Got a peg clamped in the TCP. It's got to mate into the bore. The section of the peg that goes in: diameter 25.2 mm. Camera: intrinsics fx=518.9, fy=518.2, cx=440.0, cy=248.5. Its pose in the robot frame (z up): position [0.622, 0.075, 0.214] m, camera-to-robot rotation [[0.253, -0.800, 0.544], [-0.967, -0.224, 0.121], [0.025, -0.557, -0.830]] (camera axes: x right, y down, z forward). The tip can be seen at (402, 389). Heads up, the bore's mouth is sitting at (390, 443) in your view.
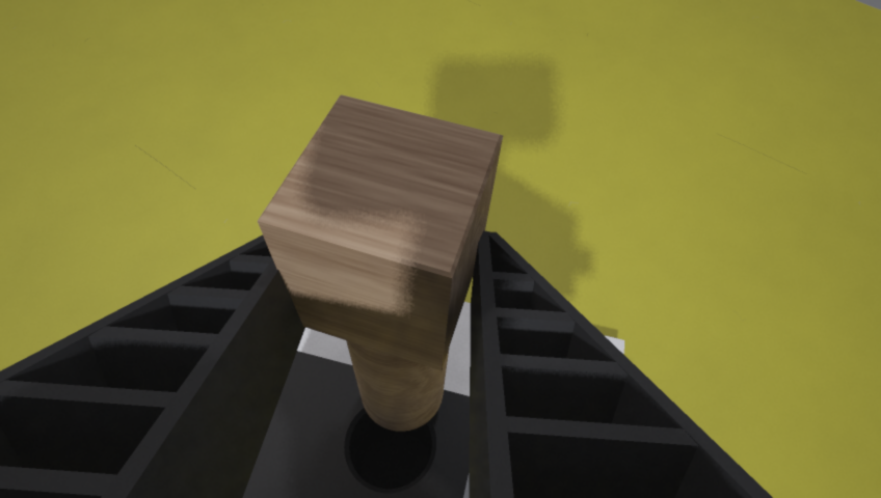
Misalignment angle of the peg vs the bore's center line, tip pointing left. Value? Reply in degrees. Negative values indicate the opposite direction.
1
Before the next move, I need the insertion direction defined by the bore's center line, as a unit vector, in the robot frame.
[0.00, 0.00, -1.00]
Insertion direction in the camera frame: [-0.03, 0.56, 0.83]
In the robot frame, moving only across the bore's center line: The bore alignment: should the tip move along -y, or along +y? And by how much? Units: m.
0.000 m
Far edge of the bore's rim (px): (384, 402)
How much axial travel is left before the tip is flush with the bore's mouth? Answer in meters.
Hard to tell from nearly end-on: roughly 0.000 to 0.015 m. A look from the side would help.
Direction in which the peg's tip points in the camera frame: [-0.04, 0.56, 0.83]
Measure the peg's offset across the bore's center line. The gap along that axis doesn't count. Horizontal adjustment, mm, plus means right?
-6 mm
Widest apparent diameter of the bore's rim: 87 px
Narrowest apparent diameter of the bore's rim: 82 px
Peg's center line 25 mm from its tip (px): (400, 358)
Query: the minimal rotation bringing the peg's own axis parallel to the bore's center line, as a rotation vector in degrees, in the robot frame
[-1, 0, 0]
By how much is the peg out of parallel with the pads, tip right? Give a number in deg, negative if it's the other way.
-1
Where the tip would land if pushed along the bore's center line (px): (403, 397)
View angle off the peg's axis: 19°
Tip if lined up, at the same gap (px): (389, 436)
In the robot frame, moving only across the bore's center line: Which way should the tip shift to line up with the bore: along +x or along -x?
-x
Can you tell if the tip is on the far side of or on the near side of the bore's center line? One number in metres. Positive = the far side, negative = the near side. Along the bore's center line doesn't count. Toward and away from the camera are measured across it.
0.013
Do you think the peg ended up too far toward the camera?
No
